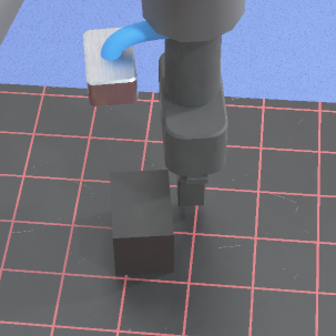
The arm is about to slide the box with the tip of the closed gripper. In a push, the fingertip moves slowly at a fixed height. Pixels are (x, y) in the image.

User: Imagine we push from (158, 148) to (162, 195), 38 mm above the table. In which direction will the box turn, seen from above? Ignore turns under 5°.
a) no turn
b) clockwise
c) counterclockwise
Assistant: b
